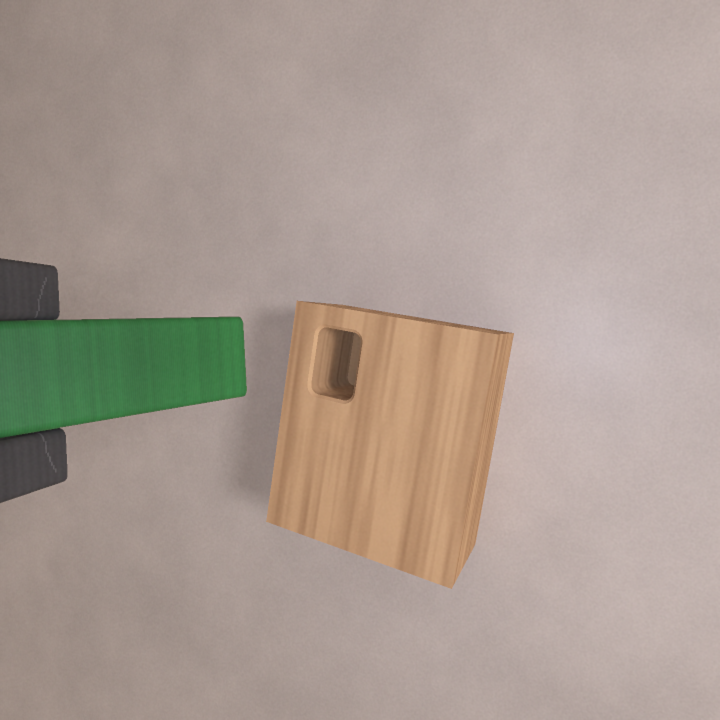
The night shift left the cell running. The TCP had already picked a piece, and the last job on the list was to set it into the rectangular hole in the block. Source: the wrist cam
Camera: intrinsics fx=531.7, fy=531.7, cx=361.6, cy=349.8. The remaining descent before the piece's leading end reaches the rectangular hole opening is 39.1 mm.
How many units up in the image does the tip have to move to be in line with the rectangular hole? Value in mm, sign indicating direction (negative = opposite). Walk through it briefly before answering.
Tip at (230, 356), rectangular hole at (334, 364)
Gap along the axis ≈ 39.1 mm
Pushed straight in, it lands at (316, 349)
Its miss has a component of 16.5 px up in the image
Scale that way ≈ 3.56 px/mm
Offset = 16.5 / 3.56 = 4.6 mm
Answer: -4.6
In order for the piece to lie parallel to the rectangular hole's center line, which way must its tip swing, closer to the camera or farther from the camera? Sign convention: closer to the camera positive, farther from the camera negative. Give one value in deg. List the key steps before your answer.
If it were straight, the piece would be seen about 37° from end-on
It's seen about 52° from end-on
Its back end leans 52 - 37 = 15° farther from the camera, so its tip points closer to the camera
Answer: -15
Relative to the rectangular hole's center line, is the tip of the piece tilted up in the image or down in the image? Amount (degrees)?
0°
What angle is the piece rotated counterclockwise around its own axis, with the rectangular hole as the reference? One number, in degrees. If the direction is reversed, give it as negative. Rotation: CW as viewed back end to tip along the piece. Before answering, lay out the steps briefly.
Across its tip, its midline runs from (228, 319) to (232, 392)
Matched to the rectangular hole, that would run from (232, 320) to (227, 391)
So it's rolled about 11° counterclockwise
Answer: 11
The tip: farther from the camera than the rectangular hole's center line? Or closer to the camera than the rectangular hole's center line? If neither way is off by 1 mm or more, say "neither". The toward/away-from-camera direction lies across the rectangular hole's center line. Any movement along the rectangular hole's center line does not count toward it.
Farther
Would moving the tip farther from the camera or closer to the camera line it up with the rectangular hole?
Closer
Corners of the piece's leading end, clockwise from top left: (214, 320), (243, 319), (247, 393), (218, 391)
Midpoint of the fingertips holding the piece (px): (41, 374)
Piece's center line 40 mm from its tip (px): (23, 375)
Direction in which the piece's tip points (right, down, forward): [0.61, -0.06, 0.79]
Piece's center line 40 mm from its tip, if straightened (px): (59, 370)
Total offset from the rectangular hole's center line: 6.9 mm
